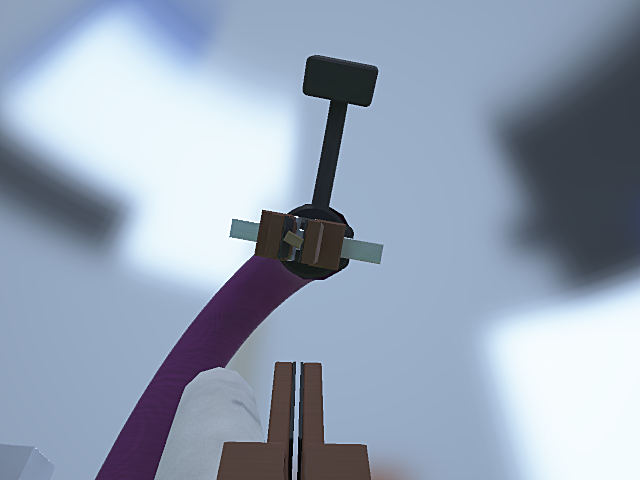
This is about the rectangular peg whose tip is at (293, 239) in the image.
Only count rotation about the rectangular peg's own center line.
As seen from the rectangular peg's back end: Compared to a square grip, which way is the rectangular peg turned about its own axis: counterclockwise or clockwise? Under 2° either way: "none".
counterclockwise
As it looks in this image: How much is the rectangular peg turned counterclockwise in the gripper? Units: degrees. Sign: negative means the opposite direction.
-20.2
